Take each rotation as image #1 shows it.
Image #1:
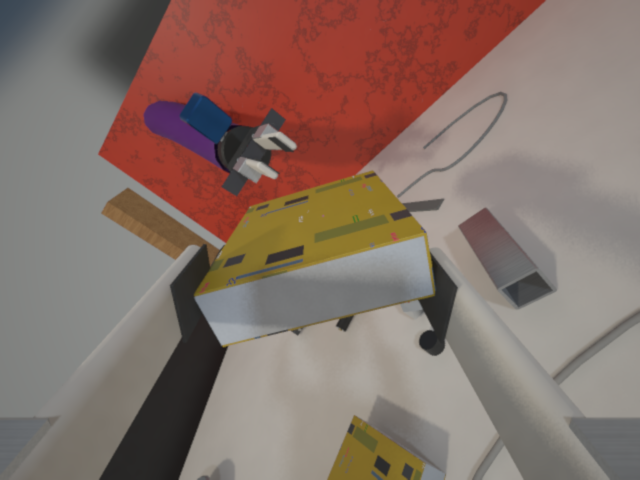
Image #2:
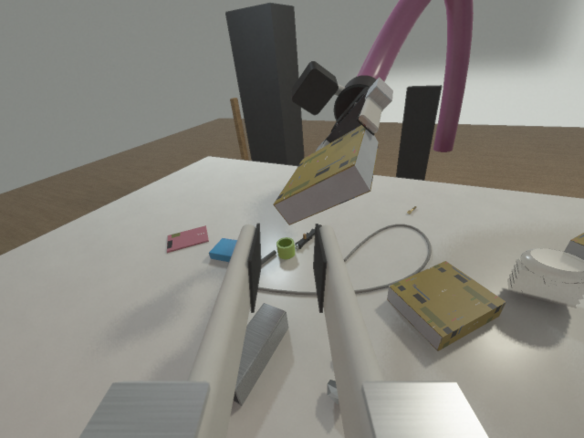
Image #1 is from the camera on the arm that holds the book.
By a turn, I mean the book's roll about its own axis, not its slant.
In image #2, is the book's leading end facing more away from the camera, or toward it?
toward

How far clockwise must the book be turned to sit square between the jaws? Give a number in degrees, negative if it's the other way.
+17.4
